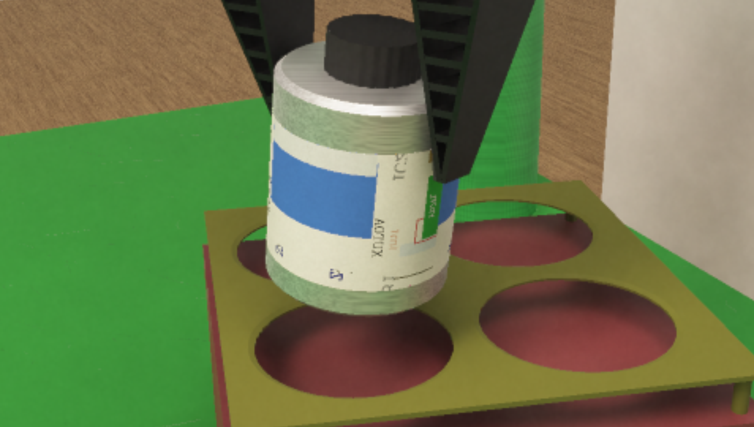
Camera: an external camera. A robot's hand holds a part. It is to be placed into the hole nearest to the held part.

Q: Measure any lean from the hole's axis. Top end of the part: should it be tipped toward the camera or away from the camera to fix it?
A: away

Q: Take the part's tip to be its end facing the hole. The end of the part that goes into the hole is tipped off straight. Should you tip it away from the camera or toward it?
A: toward

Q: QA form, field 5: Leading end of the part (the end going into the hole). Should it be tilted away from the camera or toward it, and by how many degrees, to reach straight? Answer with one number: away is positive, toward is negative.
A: -4.9°

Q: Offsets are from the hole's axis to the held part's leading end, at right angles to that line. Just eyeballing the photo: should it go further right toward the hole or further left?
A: It should go further left.

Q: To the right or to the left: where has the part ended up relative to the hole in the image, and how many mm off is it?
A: To the right, 1 mm

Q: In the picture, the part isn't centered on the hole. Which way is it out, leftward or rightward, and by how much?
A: Rightward, 1 mm

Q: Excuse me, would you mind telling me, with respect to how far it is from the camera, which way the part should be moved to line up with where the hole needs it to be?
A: Nearer the camera

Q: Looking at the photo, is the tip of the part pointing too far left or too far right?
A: It's pointing too far left.

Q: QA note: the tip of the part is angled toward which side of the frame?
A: Left

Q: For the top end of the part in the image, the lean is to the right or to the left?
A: right
